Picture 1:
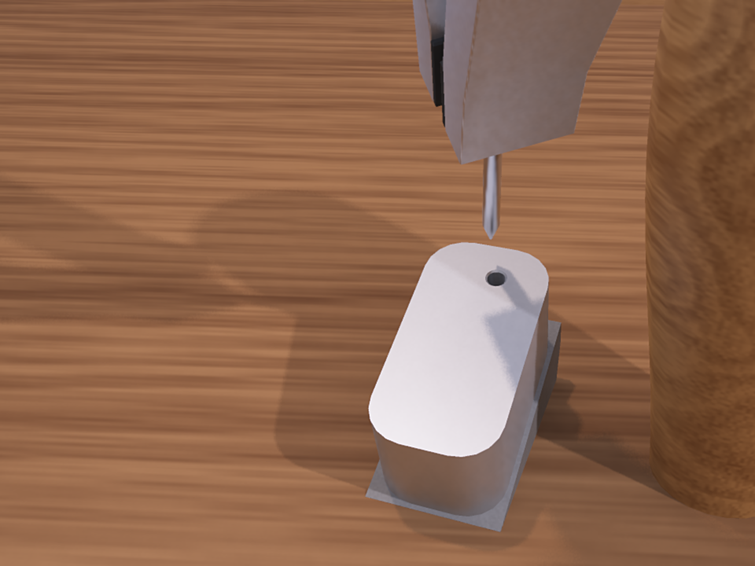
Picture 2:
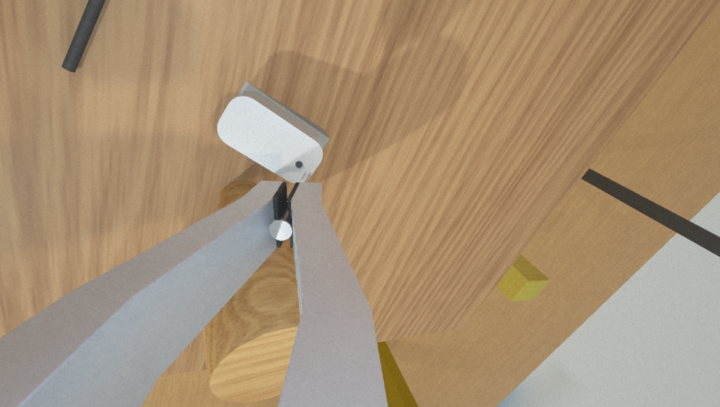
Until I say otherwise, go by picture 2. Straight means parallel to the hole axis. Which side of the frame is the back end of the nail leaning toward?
Left
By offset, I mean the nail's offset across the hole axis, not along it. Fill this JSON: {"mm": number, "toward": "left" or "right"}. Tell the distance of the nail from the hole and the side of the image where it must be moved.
{"mm": 5.9, "toward": "left"}
